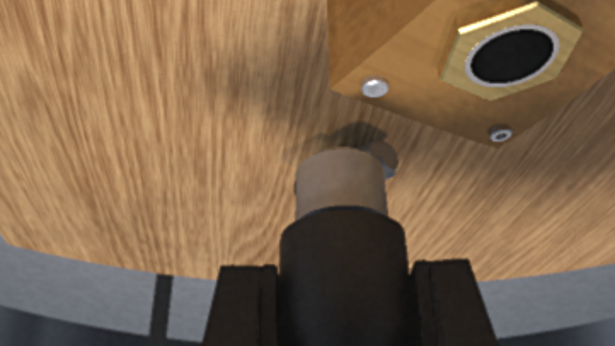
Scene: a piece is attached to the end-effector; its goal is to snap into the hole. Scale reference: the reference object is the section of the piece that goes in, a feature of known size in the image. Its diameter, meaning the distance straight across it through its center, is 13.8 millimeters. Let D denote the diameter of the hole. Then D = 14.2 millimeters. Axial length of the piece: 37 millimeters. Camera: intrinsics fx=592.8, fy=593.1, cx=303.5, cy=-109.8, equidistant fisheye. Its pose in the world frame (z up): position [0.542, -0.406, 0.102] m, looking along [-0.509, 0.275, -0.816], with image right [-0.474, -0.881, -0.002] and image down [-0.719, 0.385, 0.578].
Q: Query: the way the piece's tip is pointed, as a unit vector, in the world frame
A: [-0.10, 0.05, -0.99]
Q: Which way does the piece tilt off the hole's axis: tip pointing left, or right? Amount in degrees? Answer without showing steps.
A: Left, 1°
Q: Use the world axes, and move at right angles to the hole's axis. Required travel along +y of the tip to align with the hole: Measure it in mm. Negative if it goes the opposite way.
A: -30.3
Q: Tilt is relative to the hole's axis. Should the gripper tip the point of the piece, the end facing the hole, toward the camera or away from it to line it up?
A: Toward the camera
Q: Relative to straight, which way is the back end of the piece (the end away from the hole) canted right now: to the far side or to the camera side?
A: Camera side
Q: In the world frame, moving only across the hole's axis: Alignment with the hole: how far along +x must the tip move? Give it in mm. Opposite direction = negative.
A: -2.9
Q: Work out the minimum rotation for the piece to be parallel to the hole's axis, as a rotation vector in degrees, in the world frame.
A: [-3, -6, 0]
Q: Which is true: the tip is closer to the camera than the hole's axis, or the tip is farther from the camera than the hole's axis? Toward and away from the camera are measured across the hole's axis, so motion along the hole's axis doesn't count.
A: Farther
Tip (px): (339, 163)
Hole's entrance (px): (512, 57)
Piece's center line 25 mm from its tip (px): (345, 307)
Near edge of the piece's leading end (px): (333, 147)
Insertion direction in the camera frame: [0.00, -0.58, 0.82]
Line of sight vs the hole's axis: 55°
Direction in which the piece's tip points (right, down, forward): [0.01, -0.48, 0.87]
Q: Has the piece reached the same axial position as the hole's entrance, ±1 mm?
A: No
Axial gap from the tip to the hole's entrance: 11.4 mm
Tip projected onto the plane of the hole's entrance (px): (337, 106)
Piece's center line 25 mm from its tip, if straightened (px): (344, 313)
